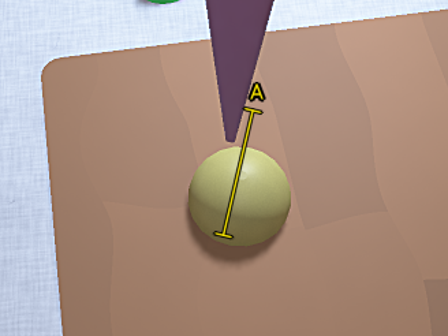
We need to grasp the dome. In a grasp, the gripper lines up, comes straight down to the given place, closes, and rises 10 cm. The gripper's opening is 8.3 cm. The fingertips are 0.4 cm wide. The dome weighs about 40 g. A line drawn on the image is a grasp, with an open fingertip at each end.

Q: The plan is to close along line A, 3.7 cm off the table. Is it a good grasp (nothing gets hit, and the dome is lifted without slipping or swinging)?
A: No.
